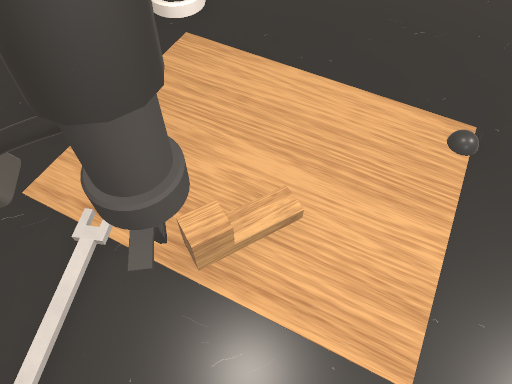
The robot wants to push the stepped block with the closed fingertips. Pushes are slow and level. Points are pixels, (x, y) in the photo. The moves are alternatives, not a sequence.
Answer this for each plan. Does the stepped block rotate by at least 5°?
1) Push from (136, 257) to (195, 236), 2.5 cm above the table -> No.
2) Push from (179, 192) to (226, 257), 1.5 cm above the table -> Yes.
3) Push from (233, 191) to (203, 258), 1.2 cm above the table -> Yes.
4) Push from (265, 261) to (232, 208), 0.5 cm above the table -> Yes.
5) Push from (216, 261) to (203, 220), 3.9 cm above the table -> Yes.
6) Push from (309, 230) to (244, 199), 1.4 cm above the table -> Yes.
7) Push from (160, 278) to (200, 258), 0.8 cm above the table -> No.
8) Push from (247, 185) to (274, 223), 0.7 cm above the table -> Yes.
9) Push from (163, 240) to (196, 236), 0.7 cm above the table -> No.
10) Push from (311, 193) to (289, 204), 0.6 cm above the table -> No.
